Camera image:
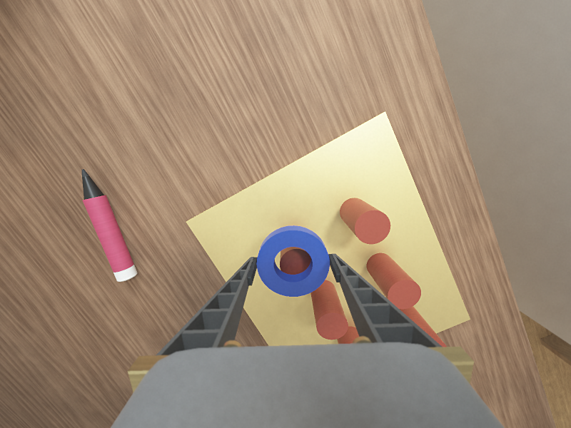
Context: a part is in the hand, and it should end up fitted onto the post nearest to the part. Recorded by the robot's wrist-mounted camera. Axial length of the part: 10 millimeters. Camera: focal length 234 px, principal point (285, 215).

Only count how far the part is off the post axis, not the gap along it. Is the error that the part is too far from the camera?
No
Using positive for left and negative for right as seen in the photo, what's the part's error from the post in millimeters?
+2.3 mm
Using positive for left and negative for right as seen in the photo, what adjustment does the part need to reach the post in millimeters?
-2.3 mm
